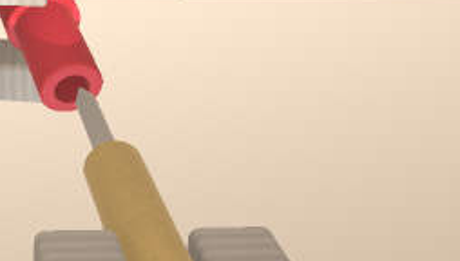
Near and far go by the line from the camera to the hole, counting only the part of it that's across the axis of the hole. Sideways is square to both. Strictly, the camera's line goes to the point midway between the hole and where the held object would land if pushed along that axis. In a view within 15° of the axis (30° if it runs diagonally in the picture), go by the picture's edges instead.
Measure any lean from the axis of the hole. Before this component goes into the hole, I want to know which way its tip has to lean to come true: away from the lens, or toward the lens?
Toward the lens
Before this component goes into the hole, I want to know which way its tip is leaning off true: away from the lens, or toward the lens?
Away from the lens
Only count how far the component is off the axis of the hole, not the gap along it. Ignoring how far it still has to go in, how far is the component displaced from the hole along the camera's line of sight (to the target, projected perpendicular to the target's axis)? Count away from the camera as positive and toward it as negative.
-3 mm
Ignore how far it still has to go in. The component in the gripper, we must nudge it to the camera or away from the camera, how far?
Away from the camera, 3 mm.
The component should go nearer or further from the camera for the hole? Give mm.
Further, 3 mm.
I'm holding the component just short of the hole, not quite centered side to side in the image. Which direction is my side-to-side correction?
Leftward.
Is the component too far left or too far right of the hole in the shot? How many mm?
Right, 1 mm
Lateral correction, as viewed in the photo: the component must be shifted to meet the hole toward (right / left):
Left
